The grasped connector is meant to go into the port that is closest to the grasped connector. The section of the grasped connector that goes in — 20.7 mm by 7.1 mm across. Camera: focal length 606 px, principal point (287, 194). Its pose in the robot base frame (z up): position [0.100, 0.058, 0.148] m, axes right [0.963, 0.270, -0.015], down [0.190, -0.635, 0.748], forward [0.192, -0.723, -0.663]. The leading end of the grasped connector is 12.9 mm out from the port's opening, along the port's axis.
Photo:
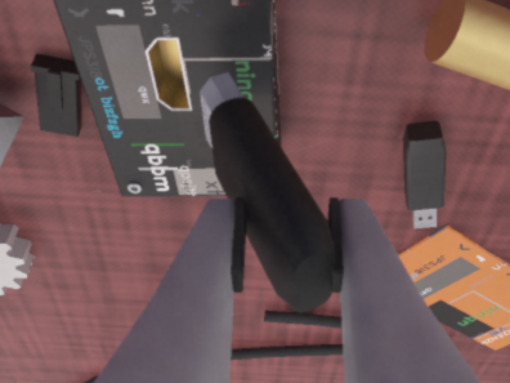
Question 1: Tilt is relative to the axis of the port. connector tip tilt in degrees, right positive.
-25
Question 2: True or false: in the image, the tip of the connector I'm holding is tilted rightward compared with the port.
False
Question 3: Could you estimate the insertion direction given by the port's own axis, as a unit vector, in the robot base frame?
[0.00, 0.00, -1.00]
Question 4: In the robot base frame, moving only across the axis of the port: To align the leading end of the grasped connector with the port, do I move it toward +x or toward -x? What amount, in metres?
-x, 0.013 m
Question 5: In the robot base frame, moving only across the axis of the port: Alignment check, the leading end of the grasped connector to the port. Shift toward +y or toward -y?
-y
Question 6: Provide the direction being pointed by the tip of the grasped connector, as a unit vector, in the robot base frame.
[-0.42, -0.10, -0.90]
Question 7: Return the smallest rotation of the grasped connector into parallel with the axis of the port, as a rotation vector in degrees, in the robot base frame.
[6, -25, 0]
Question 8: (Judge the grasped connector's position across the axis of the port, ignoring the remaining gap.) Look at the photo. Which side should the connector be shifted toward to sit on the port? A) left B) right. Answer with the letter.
A
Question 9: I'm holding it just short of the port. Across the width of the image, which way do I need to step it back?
To the left.
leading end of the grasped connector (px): (216, 110)
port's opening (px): (168, 76)
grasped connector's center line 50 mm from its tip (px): (308, 273)
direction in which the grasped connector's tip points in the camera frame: [-0.41, -0.69, 0.59]
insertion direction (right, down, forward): [0.02, -0.75, 0.66]
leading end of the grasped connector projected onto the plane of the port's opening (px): (221, 77)
